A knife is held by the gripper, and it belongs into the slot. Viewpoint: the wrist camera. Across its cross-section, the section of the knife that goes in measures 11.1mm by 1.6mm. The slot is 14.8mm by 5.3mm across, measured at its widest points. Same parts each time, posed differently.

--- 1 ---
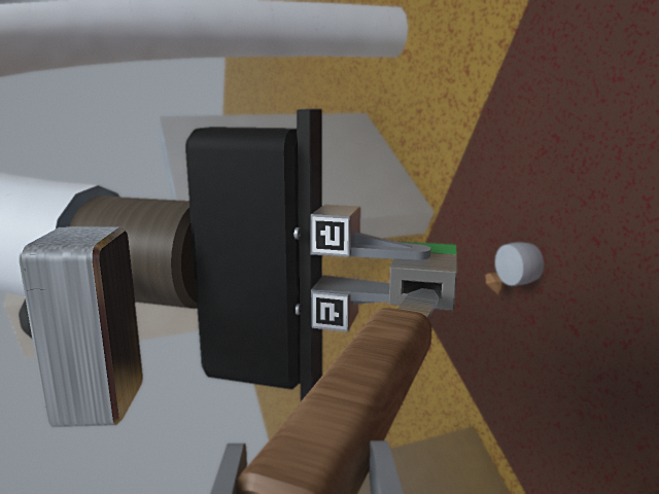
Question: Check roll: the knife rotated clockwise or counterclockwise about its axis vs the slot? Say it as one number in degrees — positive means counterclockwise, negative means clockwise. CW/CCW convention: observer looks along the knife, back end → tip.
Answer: 0
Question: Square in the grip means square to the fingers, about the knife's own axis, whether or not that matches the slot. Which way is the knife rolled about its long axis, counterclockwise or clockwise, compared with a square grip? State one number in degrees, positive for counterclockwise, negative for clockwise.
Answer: 0
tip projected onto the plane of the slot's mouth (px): x=428, y=289
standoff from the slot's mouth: 0.5 mm

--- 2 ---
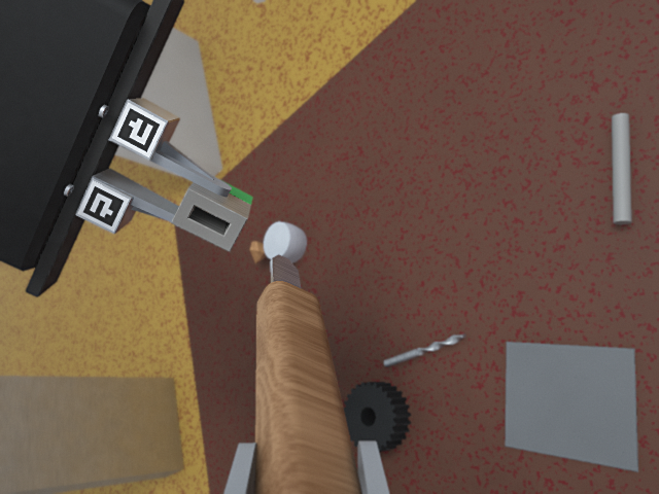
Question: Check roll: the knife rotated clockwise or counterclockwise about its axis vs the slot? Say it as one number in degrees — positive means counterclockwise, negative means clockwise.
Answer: 1
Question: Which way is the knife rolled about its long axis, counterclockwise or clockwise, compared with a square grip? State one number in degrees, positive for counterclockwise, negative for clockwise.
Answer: -29
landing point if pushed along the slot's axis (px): x=283, y=253
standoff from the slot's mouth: 4.8 mm
